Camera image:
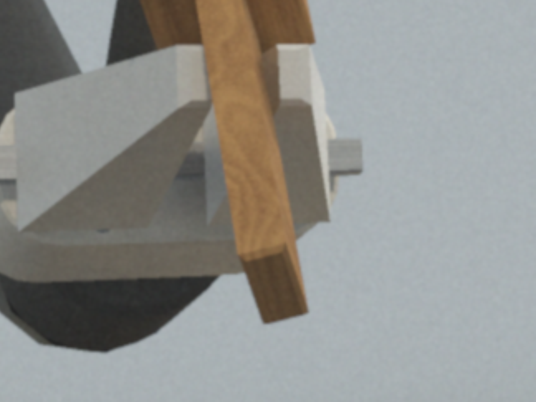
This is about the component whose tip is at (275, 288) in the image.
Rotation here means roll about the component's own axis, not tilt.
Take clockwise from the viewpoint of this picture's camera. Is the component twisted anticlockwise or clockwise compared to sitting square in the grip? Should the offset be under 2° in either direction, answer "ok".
anticlockwise
